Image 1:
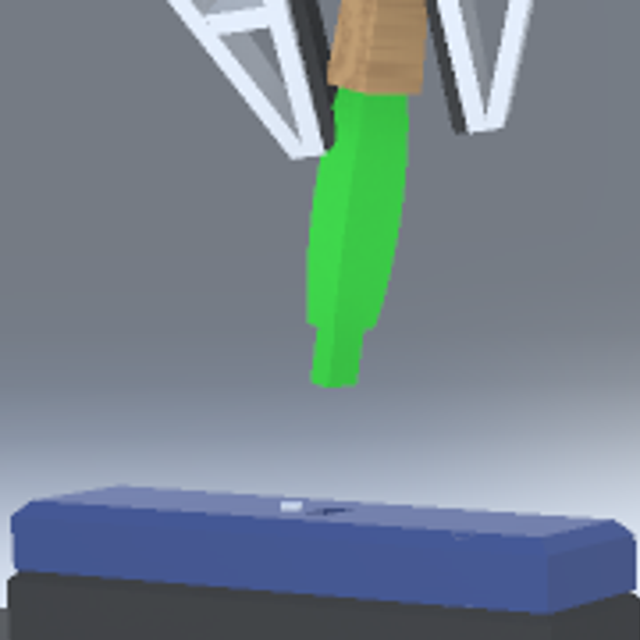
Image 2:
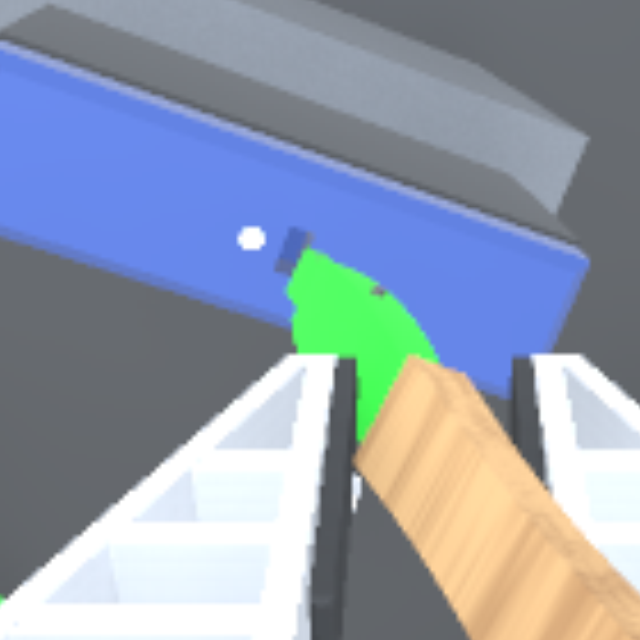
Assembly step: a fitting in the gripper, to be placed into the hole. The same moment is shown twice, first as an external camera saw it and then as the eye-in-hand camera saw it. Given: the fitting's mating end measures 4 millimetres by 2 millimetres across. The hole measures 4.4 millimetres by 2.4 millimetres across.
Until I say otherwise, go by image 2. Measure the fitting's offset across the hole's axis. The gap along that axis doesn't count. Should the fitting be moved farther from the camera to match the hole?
Yes

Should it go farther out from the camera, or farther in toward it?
Farther out from the camera, 1 mm.

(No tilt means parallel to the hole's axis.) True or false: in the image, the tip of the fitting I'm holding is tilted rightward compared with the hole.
False

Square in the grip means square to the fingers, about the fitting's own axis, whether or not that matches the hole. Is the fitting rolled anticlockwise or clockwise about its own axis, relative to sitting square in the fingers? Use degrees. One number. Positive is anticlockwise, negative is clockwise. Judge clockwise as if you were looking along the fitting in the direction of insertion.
-29

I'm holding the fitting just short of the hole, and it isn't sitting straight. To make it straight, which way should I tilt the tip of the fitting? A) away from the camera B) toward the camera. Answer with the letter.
A
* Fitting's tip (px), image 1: [333, 383]
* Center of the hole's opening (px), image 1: [329, 511]
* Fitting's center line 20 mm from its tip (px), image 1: [364, 159]
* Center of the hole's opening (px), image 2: [294, 252]
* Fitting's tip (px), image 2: [306, 272]
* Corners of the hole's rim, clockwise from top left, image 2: [290, 225], [315, 234], [298, 278], [273, 270]
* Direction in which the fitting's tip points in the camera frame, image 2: [-0.33, -0.39, 0.86]
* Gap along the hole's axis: 11 mm
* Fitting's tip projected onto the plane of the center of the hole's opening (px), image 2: [299, 237]
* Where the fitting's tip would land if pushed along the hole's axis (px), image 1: [337, 509]

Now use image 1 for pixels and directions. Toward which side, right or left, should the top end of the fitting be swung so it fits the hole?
left

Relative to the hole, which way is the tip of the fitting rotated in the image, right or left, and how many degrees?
Left, 9 degrees
